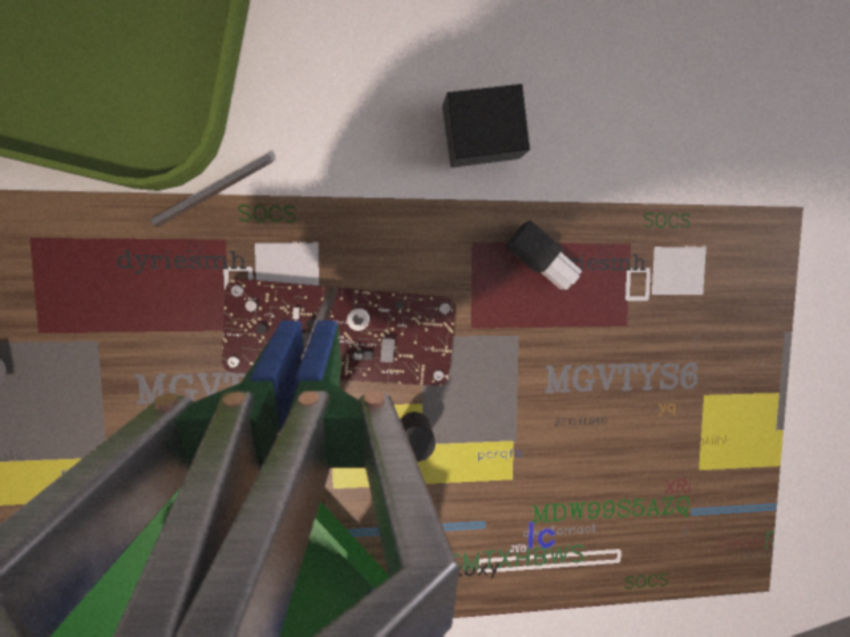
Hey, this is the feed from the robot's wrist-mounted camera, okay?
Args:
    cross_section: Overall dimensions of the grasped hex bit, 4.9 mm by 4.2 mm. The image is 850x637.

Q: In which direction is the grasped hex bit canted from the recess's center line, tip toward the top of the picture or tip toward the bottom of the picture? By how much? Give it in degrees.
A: up, 22.1 degrees

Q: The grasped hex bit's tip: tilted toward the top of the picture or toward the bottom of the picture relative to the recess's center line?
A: up

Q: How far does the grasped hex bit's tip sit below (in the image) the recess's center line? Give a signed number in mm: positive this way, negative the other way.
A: -13.5

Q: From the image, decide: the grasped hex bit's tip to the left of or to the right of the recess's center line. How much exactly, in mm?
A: left, 10.8 mm

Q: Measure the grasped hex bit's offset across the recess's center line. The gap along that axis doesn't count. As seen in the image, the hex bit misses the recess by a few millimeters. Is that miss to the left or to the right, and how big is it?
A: To the left, 10.8 mm

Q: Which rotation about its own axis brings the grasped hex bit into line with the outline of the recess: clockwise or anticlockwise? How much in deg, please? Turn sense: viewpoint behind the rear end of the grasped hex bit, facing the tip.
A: Hard to tell from this view: somewhere between 18.0 degrees clockwise and 11.0 degrees anticlockwise. A closer look or another angle would help.

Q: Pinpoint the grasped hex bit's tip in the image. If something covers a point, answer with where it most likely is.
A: (332, 290)

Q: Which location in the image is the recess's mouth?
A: (358, 319)

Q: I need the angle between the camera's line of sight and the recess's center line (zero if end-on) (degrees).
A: 6.3 degrees

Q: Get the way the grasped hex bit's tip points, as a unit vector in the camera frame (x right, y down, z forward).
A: [-0.05, -0.46, 0.88]

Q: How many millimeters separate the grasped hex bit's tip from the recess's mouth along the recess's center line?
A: Hard to tell when looking along the axis: probably 0 to 15 mm. A side view would settle it.

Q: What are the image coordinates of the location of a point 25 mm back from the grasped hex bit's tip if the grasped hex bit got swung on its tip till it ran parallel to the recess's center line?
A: (324, 291)

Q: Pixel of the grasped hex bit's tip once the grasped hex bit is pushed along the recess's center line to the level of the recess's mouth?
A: (333, 290)
